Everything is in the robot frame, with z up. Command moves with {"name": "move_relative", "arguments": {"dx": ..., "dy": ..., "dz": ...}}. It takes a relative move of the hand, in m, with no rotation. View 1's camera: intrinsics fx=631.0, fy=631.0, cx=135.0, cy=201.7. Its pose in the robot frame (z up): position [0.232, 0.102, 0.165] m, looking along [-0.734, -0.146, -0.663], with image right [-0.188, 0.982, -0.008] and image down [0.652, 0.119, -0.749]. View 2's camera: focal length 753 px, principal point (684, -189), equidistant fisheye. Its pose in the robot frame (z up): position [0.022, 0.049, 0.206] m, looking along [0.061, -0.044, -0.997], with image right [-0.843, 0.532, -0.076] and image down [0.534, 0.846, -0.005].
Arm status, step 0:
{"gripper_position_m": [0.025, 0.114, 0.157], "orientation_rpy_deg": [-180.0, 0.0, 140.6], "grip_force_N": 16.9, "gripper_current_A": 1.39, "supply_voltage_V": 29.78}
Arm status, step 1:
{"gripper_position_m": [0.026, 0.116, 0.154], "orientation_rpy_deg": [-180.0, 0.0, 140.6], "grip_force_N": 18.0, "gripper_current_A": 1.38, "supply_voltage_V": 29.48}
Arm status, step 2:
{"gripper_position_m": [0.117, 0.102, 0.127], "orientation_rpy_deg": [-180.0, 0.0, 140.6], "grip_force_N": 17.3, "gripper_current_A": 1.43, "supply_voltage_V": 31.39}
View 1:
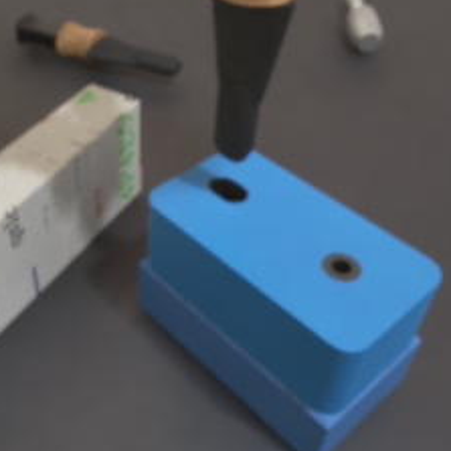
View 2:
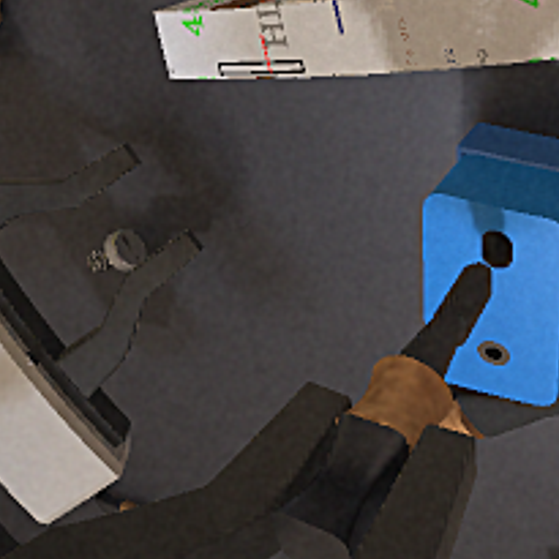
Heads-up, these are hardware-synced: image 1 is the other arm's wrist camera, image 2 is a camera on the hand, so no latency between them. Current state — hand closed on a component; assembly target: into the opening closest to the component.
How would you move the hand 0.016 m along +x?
{"name": "move_relative", "arguments": {"dx": 0.016, "dy": 0.000, "dz": 0.000}}
